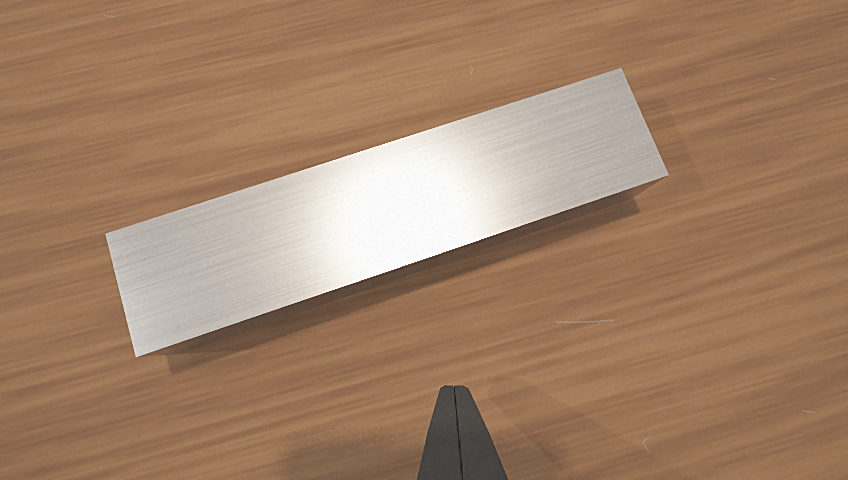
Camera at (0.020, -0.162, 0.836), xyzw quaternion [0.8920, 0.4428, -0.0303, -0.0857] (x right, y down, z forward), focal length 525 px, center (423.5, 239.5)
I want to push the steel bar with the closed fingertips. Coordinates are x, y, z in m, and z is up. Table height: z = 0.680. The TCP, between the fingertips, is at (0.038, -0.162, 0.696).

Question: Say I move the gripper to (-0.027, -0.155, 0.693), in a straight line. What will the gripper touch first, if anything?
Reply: The steel bar
